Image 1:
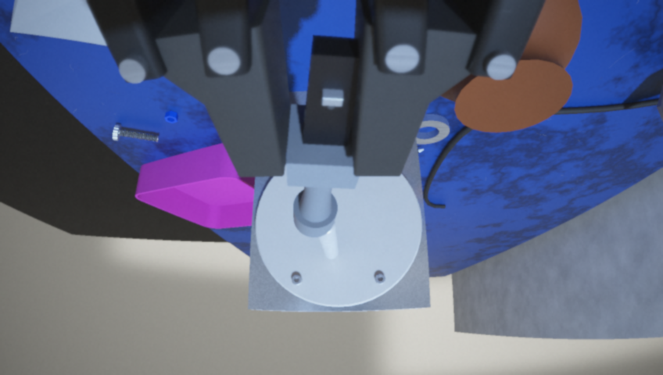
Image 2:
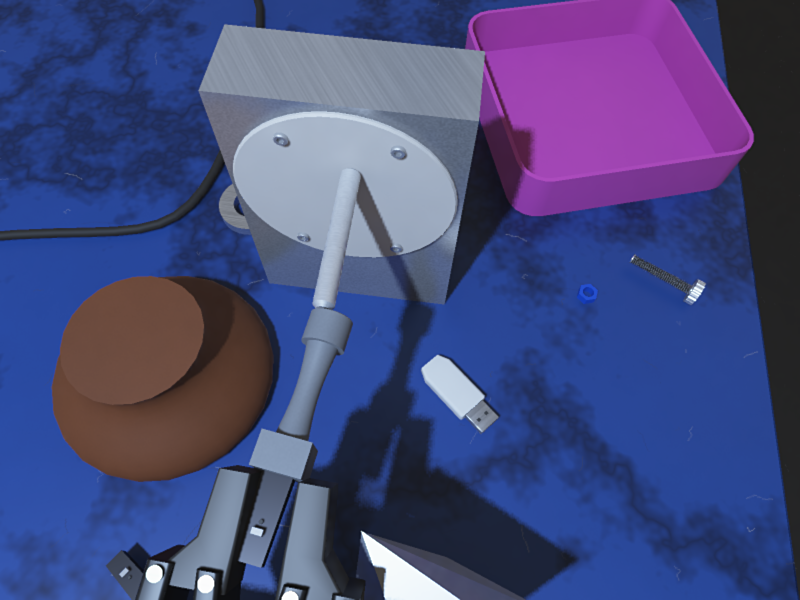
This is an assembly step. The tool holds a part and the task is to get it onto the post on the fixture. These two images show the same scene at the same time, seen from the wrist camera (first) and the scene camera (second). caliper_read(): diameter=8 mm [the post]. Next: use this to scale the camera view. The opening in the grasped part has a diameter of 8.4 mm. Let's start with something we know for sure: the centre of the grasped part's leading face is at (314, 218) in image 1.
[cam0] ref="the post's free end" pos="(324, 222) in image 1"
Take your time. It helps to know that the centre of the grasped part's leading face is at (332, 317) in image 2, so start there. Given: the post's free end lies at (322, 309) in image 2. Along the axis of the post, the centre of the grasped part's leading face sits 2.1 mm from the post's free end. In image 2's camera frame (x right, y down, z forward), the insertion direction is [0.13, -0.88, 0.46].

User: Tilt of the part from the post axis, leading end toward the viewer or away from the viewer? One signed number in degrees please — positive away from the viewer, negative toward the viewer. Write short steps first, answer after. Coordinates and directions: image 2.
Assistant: If it were straight, the part would be seen about 66° from end-on
It's seen about 71° from end-on
Its back end leans 71 - 66 = 5° away from the viewer, so its leading end points toward the viewer
Answer: -5

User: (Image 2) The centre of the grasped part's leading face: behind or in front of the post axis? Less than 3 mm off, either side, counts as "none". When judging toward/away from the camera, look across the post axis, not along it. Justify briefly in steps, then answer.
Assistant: Image 2: leading end at (332, 317), post at (322, 309)
Image 1: leading end at (314, 218), post at (324, 222)
Let g be the gap along the axis, d the offset away from image 2's camera, and s the offset to the right in image 2
s ≈ 3.9 mm
In image 2 it looks 2.1 mm out along the axis: 0.91 g + 0.42 d = 2.1
In image 1 it looks 2.6 mm out along the axis: 0.27 g + 0.89 d + 0.38 s = 2.6
Solving: g = 2.0 mm, d = 0.6 mm
Answer: none

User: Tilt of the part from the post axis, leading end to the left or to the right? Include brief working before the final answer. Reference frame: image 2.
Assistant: Leading end at (332, 317)
50 mm back along its center line: (285, 457)
If it were straight, that would be at (303, 459)
The difference has a component of 19.0 px to the left
At about 3.18 px/mm, that's 19.0 / 3.18 = 6.0 mm
Its back end leans asin(6.0 / 50) = 7° that way, so its leading end points to the right
Answer: right

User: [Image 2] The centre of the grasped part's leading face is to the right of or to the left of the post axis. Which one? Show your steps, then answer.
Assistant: Leading end at (332, 317), post at (322, 309)
Gap along the axis ≈ 2.1 mm
Pushed straight on, it lands at (333, 312)
Its miss has a component of 11.1 px to the right
Scale that way ≈ 2.85 px/mm
Offset = 11.1 / 2.85 = 3.9 mm
Answer: right
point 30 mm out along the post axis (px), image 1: (318, 195)
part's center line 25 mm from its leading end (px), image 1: (317, 190)
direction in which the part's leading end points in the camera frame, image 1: [-0.09, 0.42, 0.90]
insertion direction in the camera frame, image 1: [0.04, 0.36, 0.93]
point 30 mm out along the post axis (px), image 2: (305, 390)
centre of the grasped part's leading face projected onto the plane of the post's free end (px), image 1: (314, 219)

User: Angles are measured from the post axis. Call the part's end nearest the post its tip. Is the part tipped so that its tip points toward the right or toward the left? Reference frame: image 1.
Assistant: Its tip points toward the left.

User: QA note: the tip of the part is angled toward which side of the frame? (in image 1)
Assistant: Left
